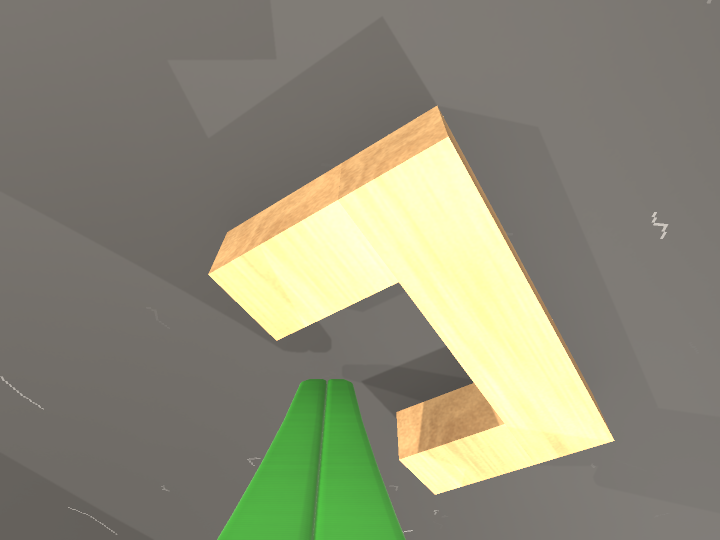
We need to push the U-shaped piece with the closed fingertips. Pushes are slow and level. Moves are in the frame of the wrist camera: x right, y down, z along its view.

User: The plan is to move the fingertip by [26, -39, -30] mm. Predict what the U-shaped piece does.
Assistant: It slides, and turns clockwise by about 25° (seen from above).
